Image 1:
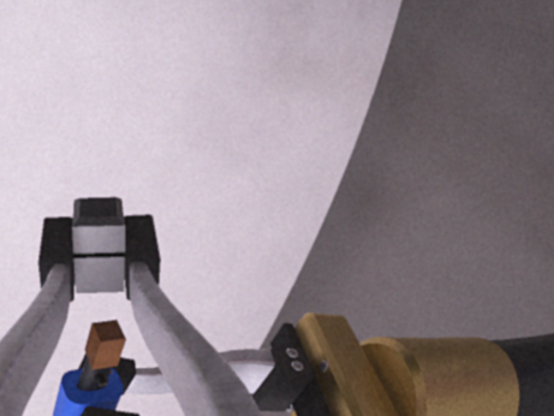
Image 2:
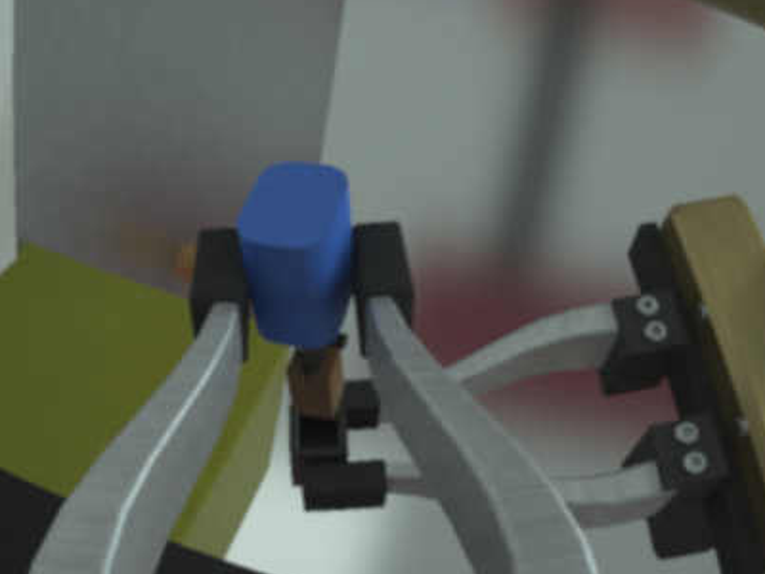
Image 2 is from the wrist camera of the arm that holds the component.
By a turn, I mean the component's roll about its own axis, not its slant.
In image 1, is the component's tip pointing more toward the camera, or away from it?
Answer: toward
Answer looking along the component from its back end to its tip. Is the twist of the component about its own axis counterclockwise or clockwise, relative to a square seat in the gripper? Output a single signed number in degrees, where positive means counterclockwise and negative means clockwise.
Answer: -18.1
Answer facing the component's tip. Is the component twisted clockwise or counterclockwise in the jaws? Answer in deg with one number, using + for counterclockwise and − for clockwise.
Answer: 18.1
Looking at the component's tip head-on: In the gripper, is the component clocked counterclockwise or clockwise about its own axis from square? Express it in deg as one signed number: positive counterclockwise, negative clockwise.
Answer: 18.1
